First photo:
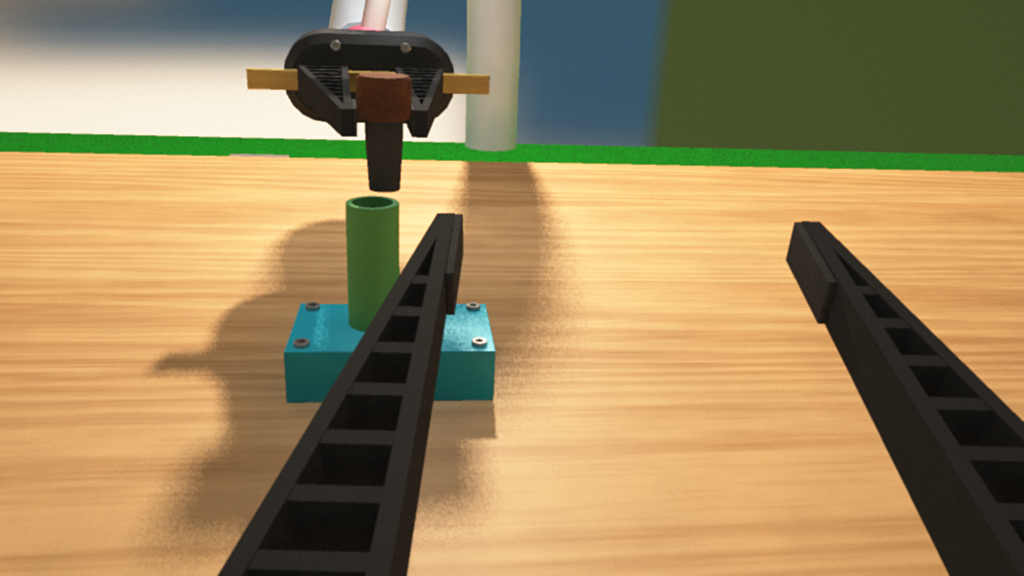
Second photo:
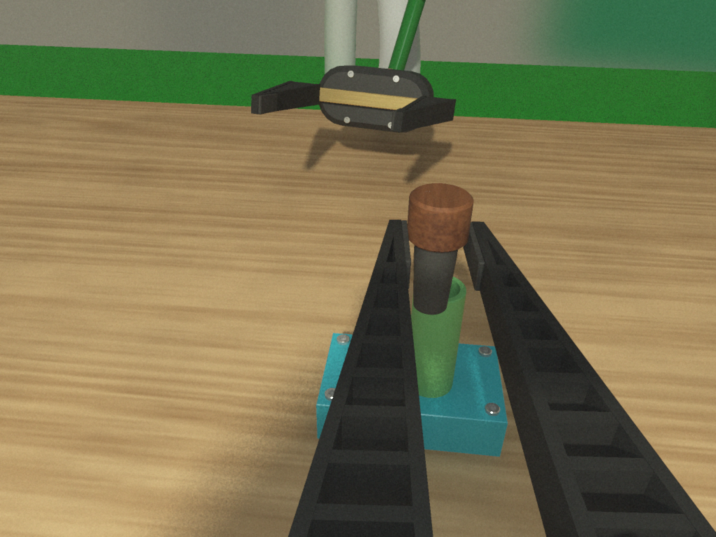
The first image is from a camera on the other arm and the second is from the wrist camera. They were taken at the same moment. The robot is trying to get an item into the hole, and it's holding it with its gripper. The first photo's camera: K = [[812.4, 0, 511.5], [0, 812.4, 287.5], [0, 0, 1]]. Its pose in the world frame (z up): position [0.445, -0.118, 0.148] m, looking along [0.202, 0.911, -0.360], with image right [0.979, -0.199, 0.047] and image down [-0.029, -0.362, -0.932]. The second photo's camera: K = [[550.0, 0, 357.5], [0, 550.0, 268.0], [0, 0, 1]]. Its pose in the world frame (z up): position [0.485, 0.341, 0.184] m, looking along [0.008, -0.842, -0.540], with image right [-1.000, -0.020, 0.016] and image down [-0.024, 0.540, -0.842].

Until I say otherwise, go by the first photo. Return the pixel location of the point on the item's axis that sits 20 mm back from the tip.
(384,136)

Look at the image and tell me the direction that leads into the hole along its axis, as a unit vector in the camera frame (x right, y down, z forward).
[-0.05, 0.93, 0.36]

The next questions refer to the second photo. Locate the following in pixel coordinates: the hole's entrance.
(440,287)

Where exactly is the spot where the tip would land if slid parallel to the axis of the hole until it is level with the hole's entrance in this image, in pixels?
(429,308)

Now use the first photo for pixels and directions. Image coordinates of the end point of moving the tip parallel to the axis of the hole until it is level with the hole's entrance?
(384,192)

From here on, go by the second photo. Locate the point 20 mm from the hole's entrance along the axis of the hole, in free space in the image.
(445,240)

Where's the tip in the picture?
(429,304)

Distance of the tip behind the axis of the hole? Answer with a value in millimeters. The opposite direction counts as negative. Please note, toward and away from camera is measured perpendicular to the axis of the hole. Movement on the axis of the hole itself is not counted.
-13.9

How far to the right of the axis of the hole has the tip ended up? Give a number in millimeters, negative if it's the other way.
-2.9

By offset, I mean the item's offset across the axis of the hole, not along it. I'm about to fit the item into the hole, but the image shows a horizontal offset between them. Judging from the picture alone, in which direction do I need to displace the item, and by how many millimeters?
Right, 2.9 mm.

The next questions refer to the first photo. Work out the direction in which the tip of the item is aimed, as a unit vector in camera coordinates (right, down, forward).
[-0.05, 0.93, 0.35]

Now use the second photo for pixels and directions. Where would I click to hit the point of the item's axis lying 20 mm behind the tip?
(435,255)

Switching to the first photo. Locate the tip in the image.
(384,188)

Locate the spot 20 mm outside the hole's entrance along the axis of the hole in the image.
(371,147)

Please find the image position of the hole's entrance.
(372,202)

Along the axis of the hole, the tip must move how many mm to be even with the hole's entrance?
1.6 mm

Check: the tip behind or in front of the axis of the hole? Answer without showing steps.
behind

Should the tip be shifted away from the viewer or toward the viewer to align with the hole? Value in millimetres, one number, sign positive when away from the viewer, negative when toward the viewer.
-13.5

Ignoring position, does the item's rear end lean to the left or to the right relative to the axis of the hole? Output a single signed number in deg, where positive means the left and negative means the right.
0

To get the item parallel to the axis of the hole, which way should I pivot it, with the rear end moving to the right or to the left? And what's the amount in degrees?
0°
